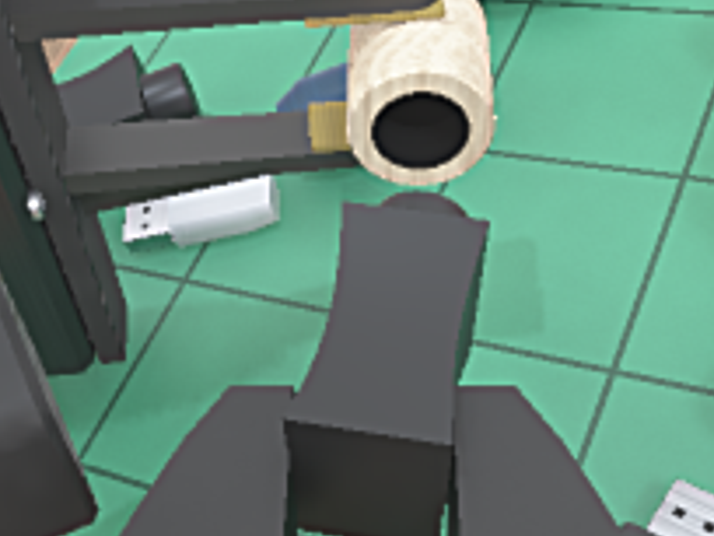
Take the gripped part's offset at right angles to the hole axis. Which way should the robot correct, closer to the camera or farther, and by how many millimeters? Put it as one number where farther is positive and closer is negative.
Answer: +3.3 mm
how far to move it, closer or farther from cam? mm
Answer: farther, 3.3 mm
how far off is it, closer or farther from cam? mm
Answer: closer, 3.3 mm
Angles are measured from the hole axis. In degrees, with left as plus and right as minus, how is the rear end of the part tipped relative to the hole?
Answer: +10°
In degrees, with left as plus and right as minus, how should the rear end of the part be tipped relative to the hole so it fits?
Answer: -10°
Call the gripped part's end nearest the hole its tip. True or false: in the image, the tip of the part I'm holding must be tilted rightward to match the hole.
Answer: False
